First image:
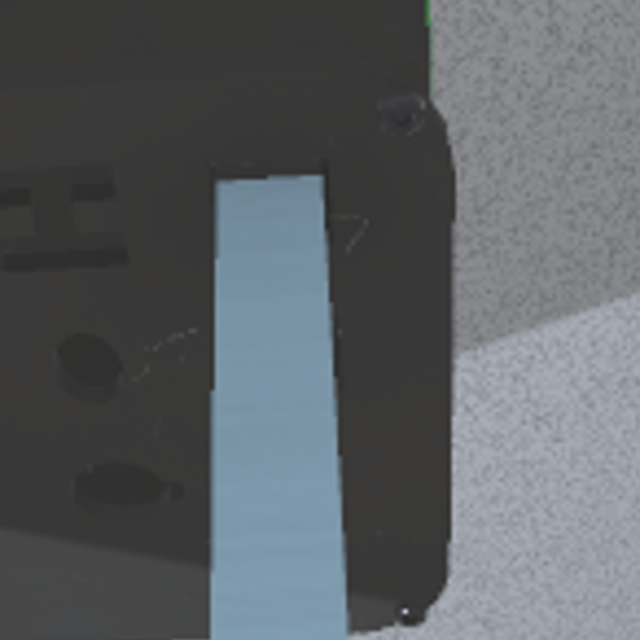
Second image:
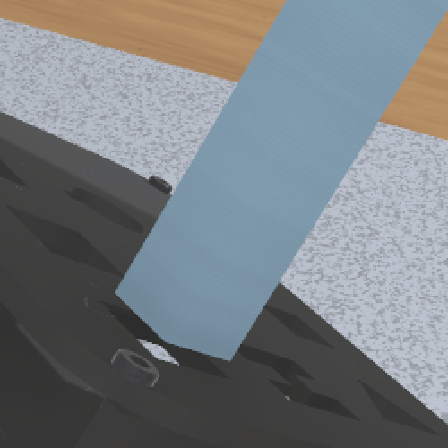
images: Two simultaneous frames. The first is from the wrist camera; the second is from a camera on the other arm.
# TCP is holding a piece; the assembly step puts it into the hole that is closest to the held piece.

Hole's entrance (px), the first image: (272, 205)
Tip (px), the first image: (273, 217)
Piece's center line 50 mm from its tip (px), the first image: (282, 624)
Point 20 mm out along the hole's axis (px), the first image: (273, 344)
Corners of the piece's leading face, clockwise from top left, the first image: (217, 181), (321, 175), (326, 251), (227, 257)
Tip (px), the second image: (172, 327)
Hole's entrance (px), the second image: (165, 340)
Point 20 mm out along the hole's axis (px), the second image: (257, 189)
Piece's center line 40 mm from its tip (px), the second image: (361, 13)
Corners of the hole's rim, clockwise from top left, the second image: (104, 304), (173, 326), (224, 376), (156, 356)
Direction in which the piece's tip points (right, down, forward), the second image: [-0.52, 0.83, 0.21]
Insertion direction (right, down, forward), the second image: [-0.53, 0.82, 0.21]
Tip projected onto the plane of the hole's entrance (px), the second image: (164, 340)
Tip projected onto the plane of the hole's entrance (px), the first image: (273, 205)
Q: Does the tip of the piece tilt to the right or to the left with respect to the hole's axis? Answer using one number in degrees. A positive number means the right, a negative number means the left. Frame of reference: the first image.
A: 0
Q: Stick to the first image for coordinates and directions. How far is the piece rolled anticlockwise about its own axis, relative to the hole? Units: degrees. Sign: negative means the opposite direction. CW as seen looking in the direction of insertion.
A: 0
